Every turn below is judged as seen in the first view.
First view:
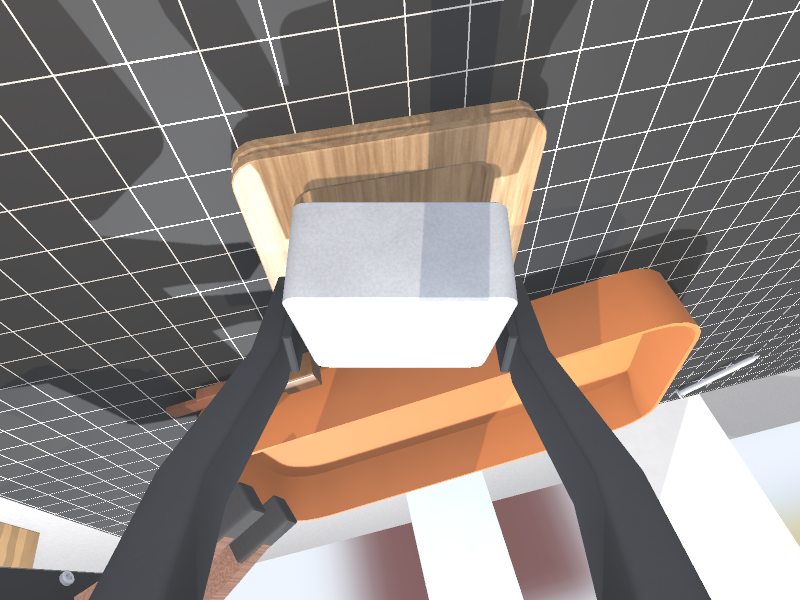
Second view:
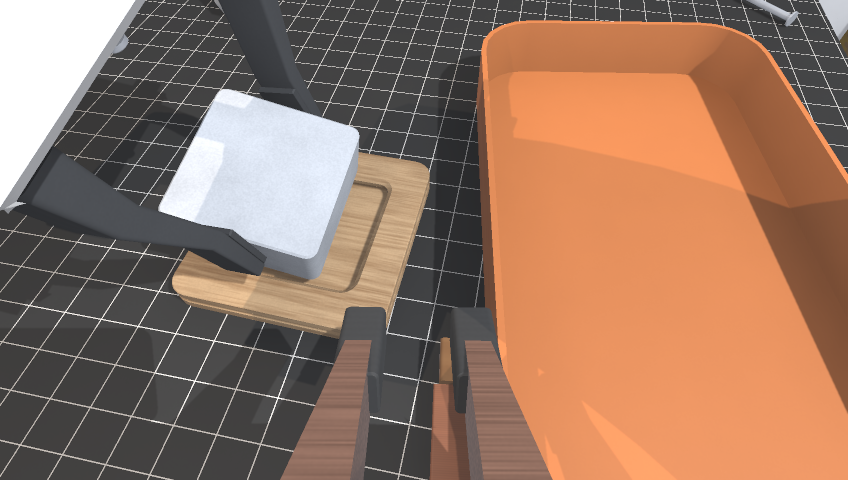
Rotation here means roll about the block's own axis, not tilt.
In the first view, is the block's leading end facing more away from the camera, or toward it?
Away

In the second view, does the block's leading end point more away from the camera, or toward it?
Away
